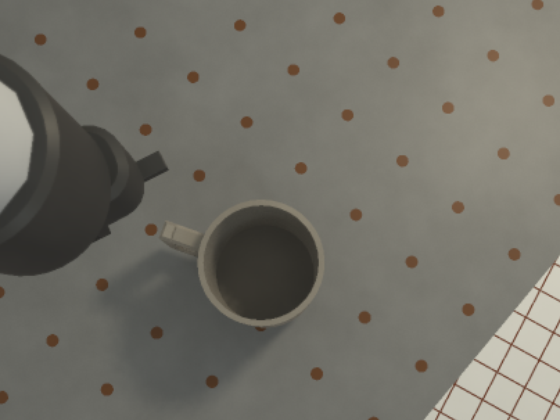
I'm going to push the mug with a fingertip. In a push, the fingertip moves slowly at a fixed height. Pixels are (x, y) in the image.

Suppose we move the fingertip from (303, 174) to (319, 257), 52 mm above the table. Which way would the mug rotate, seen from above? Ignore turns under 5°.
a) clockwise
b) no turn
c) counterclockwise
a

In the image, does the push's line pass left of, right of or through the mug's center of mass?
Right of it

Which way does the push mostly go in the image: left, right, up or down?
down
